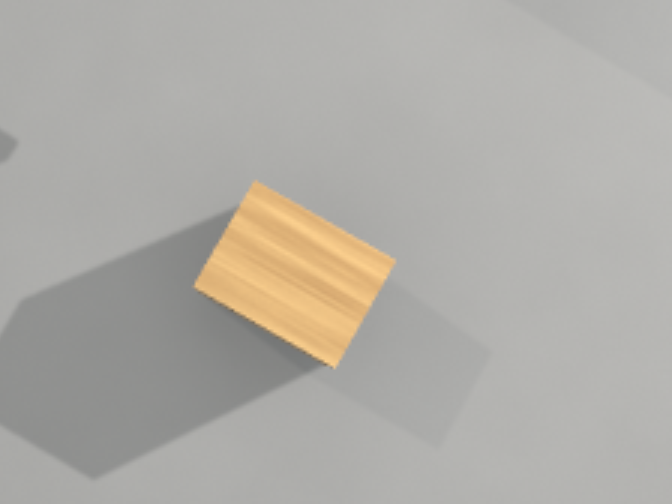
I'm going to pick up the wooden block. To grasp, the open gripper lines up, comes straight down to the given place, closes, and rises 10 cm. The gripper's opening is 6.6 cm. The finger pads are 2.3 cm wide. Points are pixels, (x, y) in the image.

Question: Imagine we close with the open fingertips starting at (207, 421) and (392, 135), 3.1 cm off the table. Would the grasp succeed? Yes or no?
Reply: No
